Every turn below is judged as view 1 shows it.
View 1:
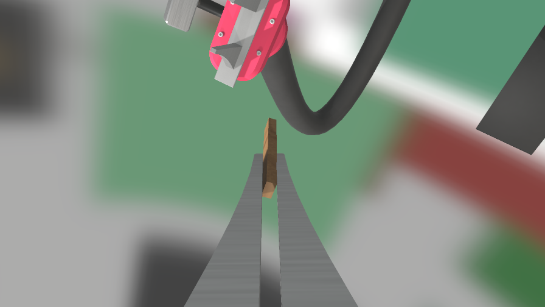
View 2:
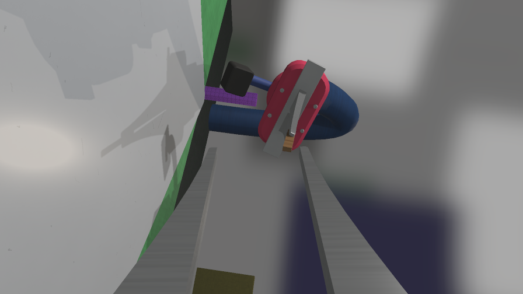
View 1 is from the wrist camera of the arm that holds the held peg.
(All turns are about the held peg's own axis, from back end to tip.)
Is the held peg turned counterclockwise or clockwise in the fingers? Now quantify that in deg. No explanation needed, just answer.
Clockwise, 17.4 degrees
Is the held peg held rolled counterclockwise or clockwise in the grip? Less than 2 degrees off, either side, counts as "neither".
Clockwise
